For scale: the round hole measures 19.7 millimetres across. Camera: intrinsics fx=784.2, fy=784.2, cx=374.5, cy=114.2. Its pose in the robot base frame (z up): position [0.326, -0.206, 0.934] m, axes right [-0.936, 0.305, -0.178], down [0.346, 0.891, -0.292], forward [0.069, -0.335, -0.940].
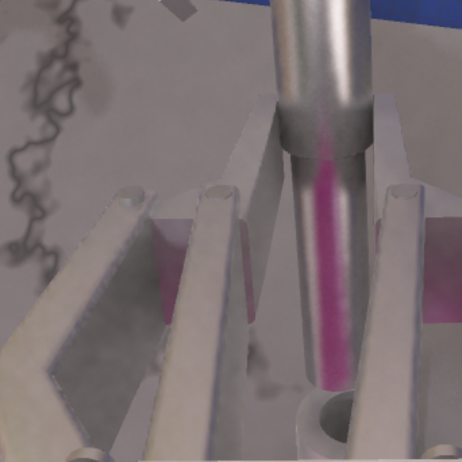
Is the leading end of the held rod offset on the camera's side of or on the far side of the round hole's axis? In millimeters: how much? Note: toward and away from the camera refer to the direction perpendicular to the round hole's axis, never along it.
5.7 mm to the far side
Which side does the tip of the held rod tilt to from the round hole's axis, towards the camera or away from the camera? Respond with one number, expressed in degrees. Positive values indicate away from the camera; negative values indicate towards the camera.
0
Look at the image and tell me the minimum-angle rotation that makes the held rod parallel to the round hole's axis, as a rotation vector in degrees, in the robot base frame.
[0, -1, -1]
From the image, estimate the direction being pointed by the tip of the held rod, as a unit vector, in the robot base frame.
[0.32, 0.72, -0.61]
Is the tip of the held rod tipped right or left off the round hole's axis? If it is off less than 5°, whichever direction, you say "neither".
neither
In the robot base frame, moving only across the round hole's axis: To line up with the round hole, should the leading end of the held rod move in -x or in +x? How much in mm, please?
4.1 mm -x
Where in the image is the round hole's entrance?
[357, 416]
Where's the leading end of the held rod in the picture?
[338, 368]
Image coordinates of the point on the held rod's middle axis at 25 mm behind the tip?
[334, 286]
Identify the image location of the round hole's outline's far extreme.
[356, 390]
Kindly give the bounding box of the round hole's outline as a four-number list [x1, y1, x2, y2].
[319, 390, 394, 444]
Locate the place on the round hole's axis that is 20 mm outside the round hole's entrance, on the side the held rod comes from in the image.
[356, 352]
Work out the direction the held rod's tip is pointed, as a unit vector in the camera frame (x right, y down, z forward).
[0.03, 0.93, 0.35]
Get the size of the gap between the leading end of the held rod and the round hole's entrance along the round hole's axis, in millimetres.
10.6
